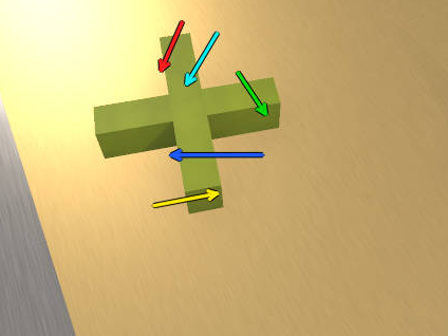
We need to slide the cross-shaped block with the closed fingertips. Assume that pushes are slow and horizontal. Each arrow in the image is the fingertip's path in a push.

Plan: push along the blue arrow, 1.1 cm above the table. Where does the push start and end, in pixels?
From [262, 154] to [171, 155]

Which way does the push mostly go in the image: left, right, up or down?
left

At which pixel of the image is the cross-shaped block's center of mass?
[189, 117]

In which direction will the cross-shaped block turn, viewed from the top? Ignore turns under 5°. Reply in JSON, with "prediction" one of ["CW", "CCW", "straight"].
{"prediction": "CW"}
